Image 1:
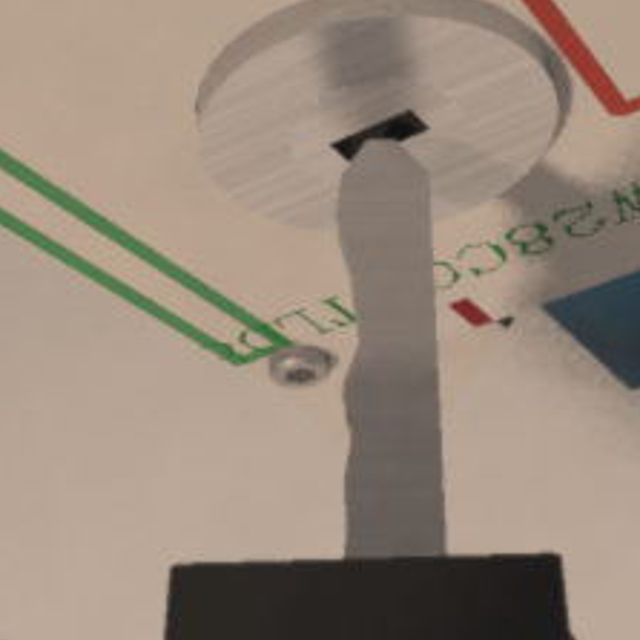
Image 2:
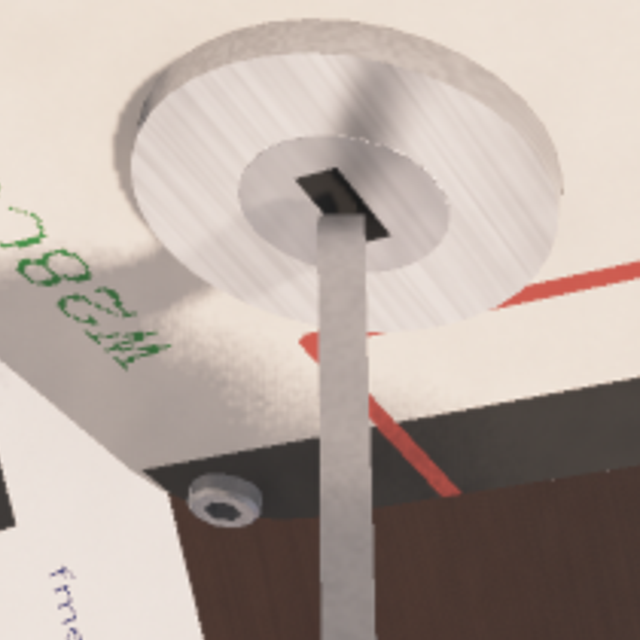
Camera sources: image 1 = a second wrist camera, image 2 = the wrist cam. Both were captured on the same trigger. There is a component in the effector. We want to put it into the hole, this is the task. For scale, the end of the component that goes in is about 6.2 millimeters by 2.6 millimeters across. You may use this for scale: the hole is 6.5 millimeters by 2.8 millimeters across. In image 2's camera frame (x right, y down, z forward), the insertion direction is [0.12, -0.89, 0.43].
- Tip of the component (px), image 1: (381, 153)
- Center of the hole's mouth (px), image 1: (379, 136)
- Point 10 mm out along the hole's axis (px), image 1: (395, 264)
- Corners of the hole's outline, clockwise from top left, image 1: (328, 143), (410, 108), (430, 128), (349, 162)
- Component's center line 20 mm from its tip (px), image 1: (388, 399)
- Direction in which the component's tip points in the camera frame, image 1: [-0.03, -0.86, 0.51]
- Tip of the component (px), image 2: (341, 226)
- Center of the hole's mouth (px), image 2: (343, 207)
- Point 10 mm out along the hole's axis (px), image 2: (319, 352)
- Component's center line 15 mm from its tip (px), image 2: (344, 440)
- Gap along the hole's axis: 1.4 mm
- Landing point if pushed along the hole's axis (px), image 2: (344, 207)
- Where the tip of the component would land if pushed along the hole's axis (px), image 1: (379, 136)

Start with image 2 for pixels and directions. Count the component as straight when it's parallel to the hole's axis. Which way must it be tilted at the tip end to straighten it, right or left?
right

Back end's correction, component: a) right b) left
b

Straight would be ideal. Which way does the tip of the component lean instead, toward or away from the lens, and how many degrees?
Away from the lens, 5.7°

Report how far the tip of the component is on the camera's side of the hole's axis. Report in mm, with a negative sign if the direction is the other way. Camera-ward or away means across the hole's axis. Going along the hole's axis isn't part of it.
0.0

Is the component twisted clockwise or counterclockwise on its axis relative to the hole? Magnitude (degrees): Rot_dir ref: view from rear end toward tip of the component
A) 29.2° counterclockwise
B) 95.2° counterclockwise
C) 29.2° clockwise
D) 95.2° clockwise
C

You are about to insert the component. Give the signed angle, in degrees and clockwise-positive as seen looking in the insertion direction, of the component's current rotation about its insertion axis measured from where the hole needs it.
+29.2°
